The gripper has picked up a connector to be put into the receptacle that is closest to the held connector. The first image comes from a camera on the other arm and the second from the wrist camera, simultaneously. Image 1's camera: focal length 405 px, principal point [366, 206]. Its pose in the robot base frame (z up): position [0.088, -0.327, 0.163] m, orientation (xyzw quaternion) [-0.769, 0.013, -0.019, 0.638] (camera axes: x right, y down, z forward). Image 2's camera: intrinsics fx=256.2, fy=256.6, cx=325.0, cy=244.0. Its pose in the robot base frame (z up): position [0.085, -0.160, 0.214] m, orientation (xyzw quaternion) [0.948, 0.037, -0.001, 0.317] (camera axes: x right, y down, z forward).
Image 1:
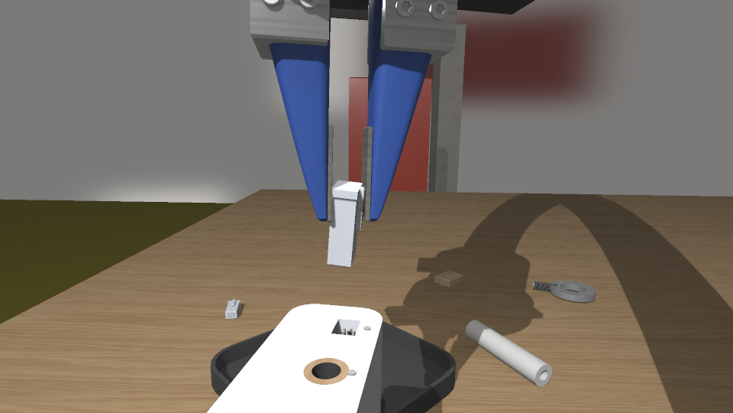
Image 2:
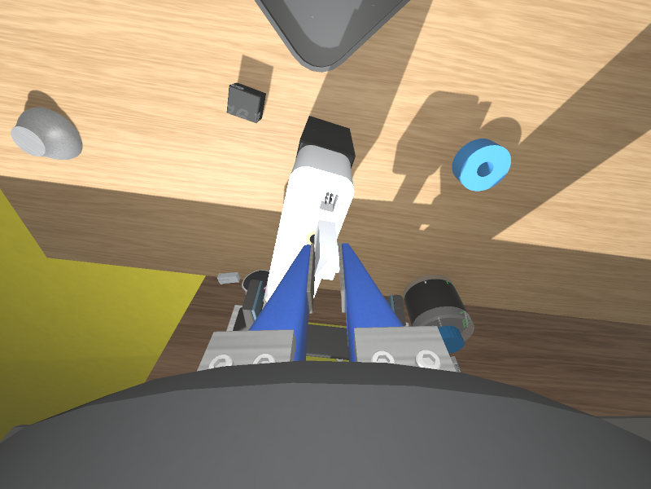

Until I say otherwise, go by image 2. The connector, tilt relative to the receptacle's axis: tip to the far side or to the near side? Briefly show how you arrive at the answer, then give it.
If it were straight, the connector would be seen about 34° from end-on
It's seen about 40° from end-on
Its rear end leans 40 - 34 = 6° to the far side, so its tip points to the near side
Answer: near side
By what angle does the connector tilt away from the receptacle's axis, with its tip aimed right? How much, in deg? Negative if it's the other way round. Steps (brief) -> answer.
Tip at [324, 229]
20 mm back along its center line: [326, 266]
If it were straight, that would be at [322, 261]
The difference has a component of 3.9 px right
At about 2.89 px/mm, that's 3.9 / 2.89 = 1.3 mm
Its rear end leans asin(1.3 / 20) = 4° that way, so its tip points left
Answer: -4
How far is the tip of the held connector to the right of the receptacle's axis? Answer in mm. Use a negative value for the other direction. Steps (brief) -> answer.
Tip at [324, 229], receptacle at [328, 202]
Gap along the axis ≈ 21.0 mm
Pushed straight in, it lands at [325, 204]
Its miss has a component of 3.0 px left
Scale that way ≈ 2.13 px/mm
Offset = 3.0 / 2.13 = 1.4 mm
Answer: -1.4
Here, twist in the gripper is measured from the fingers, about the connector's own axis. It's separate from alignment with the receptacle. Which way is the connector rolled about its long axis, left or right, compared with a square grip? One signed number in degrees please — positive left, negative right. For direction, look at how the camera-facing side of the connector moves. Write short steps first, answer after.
Across its tip, its midline runs from [316, 228] to [332, 230]
Square in the fingers, that would run from [316, 229] to [332, 228]
So it's rolled about 16° right
Answer: -16
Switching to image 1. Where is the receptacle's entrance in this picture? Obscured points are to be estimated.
[346, 326]
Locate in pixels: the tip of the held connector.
[341, 259]
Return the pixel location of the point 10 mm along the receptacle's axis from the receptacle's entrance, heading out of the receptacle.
[346, 294]
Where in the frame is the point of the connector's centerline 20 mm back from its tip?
[347, 191]
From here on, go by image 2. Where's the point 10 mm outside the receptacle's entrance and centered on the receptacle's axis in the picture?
[328, 212]
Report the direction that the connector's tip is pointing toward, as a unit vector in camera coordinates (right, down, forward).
[-0.04, -0.69, 0.72]
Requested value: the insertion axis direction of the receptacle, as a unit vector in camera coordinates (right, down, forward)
[0.03, -0.60, 0.80]
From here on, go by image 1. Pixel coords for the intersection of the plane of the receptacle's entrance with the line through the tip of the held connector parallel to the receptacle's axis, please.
[341, 329]
